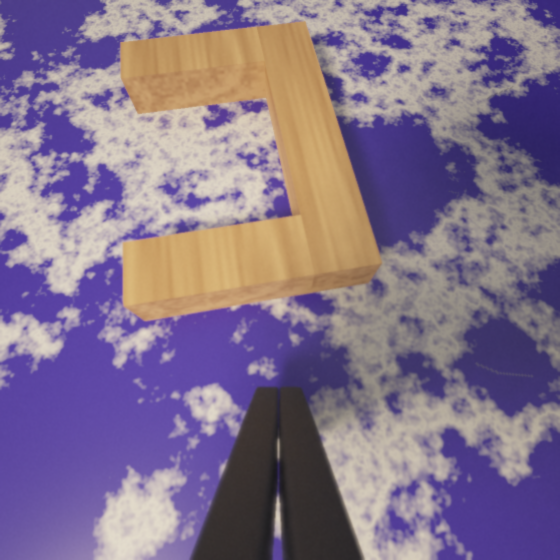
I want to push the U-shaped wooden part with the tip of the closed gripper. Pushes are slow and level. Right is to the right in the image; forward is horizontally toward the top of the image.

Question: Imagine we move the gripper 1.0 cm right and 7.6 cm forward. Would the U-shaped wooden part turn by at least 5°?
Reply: Yes

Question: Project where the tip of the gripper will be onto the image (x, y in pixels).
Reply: (304, 208)

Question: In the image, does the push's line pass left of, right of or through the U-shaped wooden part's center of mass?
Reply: Right of it
